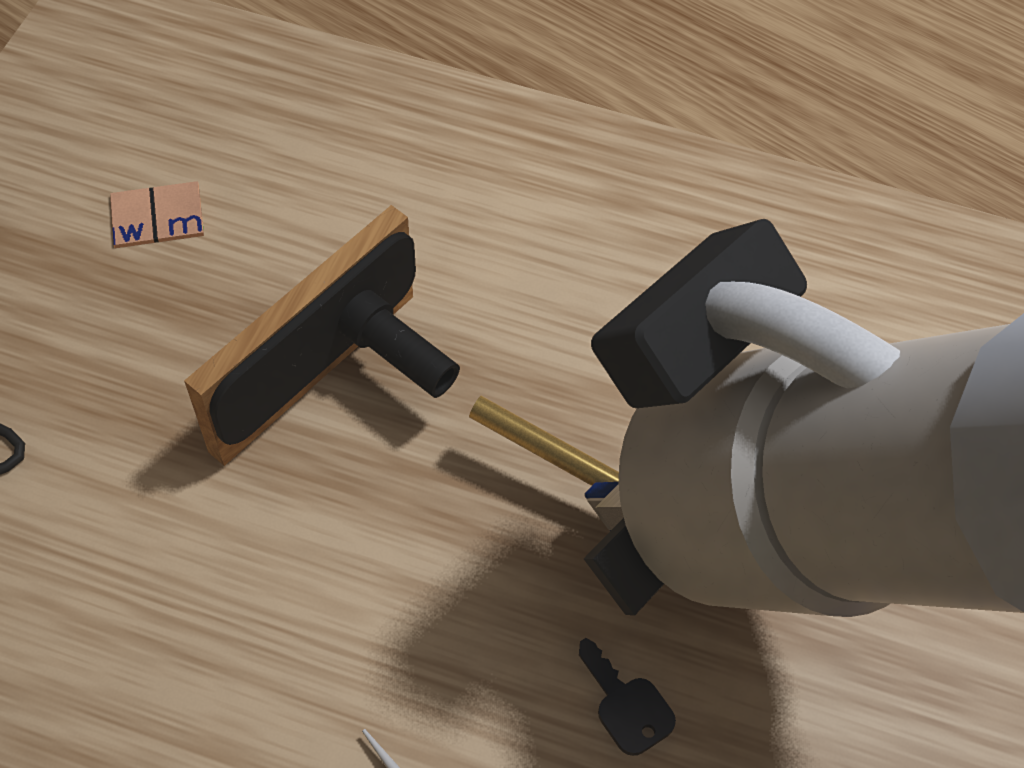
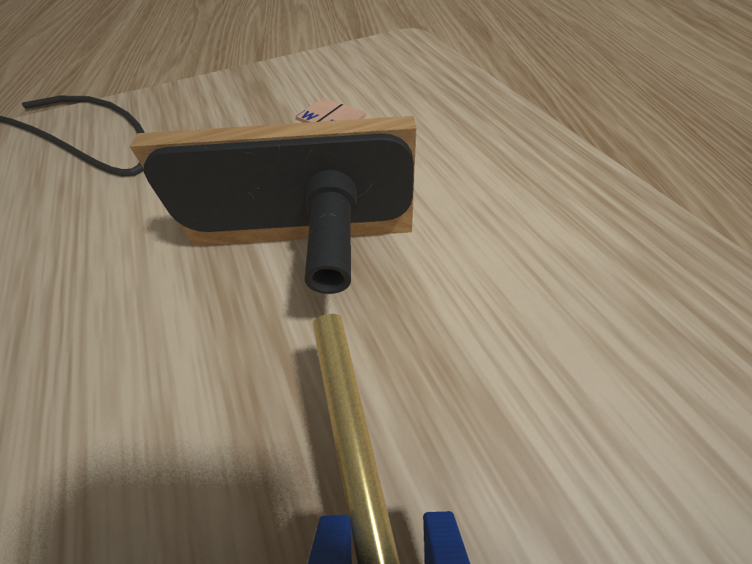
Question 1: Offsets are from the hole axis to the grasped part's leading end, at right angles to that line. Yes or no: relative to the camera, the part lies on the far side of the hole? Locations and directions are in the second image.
Yes
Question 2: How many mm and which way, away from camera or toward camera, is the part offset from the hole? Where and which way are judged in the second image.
1.7 mm away from the camera.
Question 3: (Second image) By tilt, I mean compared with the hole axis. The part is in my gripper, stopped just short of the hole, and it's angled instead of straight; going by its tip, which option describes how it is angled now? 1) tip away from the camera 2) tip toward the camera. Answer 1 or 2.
2
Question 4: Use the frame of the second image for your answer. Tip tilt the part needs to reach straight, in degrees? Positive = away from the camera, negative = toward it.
+3.6°
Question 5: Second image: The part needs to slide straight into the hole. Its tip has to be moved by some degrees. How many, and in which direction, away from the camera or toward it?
3.6 degrees, away from the camera.
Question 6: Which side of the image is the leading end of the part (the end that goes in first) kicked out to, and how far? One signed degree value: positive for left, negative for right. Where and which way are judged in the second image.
12.7°
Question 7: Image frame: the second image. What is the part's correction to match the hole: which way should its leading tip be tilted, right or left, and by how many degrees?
Right, 12.7 degrees
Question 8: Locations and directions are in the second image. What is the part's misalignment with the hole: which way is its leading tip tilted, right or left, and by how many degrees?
Left, 12.7 degrees
